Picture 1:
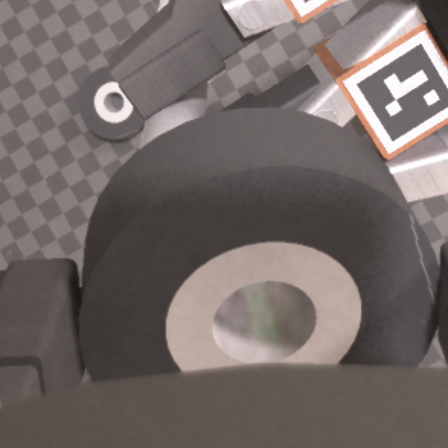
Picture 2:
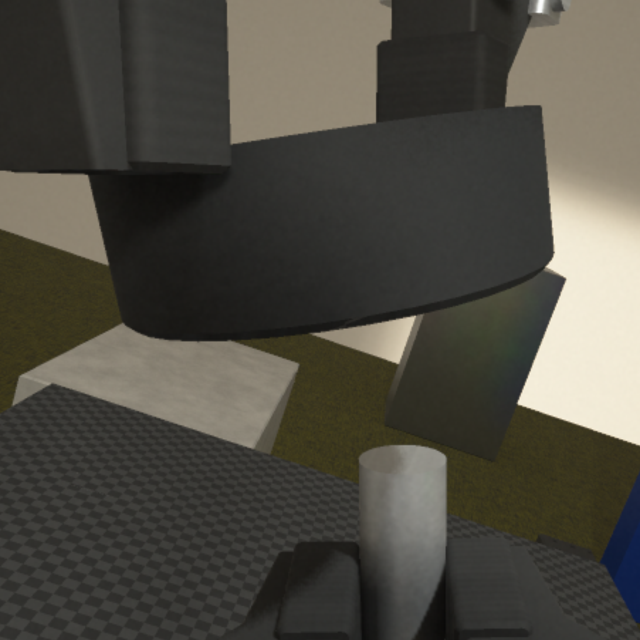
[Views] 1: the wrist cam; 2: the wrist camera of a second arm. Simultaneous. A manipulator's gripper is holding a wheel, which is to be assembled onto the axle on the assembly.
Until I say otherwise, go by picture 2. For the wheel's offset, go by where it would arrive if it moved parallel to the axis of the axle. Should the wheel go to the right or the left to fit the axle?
It should go to the right.
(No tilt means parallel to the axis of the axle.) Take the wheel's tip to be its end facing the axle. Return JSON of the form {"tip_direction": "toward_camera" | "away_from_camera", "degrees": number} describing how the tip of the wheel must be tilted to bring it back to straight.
{"tip_direction": "toward_camera", "degrees": 3}
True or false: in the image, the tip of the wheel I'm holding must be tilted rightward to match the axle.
False
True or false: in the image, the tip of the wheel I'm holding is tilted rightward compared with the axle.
True
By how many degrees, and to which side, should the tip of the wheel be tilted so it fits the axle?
8° to the left
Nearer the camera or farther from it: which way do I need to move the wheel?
Farther from it.
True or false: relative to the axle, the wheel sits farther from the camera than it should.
False
